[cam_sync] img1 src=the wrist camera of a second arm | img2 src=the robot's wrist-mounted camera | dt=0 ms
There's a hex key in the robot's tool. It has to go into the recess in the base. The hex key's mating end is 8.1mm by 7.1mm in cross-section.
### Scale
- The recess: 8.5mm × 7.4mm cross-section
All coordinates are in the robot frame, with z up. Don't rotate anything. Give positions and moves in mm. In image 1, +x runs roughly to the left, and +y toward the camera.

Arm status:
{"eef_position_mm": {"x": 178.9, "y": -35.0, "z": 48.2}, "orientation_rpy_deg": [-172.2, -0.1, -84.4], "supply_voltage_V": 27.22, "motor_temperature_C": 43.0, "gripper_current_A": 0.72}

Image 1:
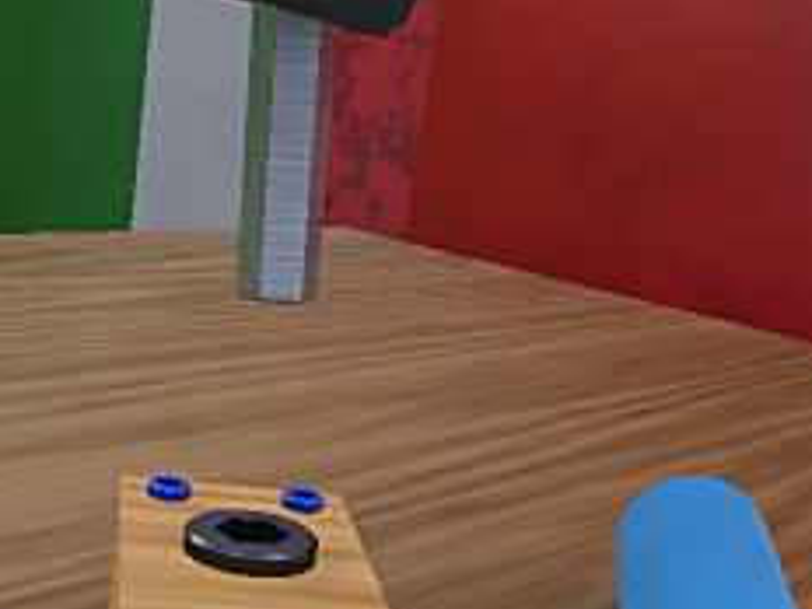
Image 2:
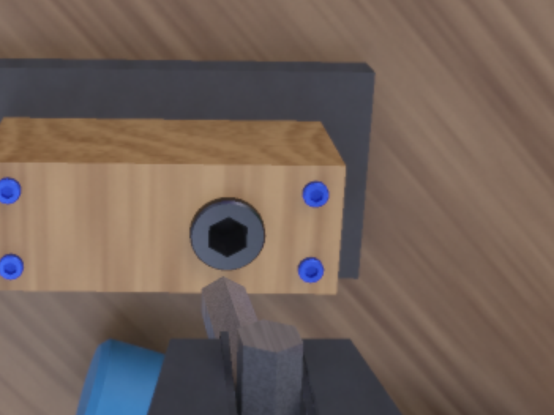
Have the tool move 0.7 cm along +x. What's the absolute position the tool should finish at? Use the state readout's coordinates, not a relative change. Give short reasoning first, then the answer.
Now at {"x": 178.9, "y": -35.0, "z": 48.2}
Move by {"x": 7.0, "y": 0.0, "z": 0.0}
x: 178.9 + 7.0 = 185.9
y: -35.0 + 0.0 = -35.0
z: 48.2 + 0.0 = 48.2
Final answer: {"x": 185.9, "y": -35.0, "z": 48.2}

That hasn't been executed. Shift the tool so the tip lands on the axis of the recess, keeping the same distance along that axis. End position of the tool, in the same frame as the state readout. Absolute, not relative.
{"x": 178.2, "y": -37.8, "z": 48.2}
